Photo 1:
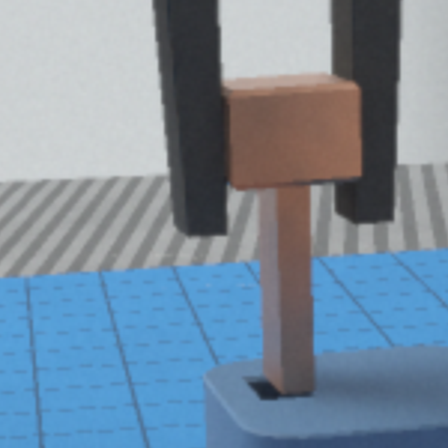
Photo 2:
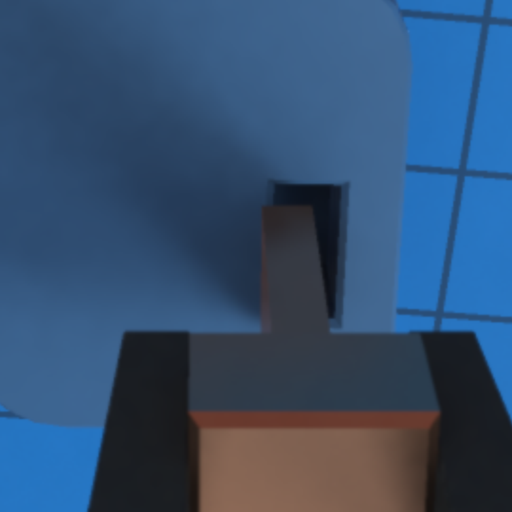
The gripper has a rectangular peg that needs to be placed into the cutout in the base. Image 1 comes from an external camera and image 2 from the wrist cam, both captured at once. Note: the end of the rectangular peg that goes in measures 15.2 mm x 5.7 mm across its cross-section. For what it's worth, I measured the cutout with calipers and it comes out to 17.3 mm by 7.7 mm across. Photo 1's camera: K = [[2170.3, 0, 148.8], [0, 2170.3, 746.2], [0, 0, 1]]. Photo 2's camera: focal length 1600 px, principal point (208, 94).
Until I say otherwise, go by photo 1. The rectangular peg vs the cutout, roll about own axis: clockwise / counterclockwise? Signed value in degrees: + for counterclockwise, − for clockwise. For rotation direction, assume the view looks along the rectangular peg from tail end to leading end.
1

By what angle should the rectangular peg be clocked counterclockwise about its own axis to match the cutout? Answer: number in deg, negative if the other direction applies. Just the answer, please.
-1

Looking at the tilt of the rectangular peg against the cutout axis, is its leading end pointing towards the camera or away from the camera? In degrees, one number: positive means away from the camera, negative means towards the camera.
0

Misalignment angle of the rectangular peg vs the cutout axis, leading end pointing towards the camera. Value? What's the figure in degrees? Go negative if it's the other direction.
0

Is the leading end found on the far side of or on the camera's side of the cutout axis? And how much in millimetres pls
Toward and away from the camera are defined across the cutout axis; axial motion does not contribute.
Far side, 1.7 mm

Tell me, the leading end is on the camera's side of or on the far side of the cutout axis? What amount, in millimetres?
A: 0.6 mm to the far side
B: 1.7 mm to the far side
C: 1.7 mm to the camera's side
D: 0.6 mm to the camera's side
B

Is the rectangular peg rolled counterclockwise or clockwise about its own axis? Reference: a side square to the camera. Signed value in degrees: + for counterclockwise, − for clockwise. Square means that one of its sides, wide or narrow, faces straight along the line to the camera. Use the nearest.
12
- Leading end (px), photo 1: (288, 382)
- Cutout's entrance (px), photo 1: (277, 386)
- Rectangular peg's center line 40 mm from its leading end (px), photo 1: (281, 143)
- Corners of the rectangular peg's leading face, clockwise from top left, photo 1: (263, 375), (295, 372), (315, 390), (282, 393)
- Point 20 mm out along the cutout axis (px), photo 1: (274, 268)
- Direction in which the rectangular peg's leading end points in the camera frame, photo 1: [0.05, 0.92, 0.38]
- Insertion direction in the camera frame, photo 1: [0.05, 0.92, 0.38]
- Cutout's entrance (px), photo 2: (305, 255)
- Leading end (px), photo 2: (285, 266)
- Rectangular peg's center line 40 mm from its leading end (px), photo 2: (305, 460)
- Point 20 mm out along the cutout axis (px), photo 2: (316, 340)
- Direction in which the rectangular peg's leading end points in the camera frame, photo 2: [0.00, -0.35, 0.94]
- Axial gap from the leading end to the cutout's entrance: 0.2 mm
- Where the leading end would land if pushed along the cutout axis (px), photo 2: (285, 265)
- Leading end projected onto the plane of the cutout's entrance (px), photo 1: (288, 383)
